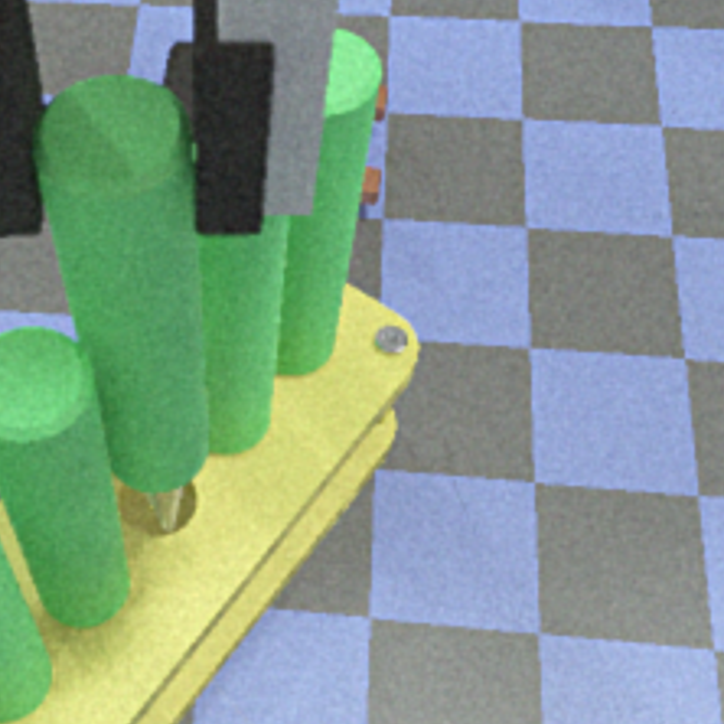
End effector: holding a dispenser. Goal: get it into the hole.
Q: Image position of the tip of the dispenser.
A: [168, 526]
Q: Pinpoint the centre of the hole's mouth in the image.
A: [157, 499]
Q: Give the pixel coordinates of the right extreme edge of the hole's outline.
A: [197, 495]
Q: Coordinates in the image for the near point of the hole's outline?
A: [161, 536]
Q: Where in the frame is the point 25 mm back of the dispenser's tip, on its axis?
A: [158, 454]
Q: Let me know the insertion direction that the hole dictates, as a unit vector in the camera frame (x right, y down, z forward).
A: [0.06, 0.45, 0.89]
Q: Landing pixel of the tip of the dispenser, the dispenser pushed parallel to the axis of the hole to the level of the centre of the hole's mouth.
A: [168, 529]
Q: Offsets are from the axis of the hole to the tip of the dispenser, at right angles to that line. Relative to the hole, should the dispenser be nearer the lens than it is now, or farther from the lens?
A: Farther
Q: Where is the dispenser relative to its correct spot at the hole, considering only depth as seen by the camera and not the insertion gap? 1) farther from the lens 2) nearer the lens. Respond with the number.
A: 2
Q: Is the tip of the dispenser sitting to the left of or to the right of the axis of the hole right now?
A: Right
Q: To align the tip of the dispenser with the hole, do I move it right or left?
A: Left
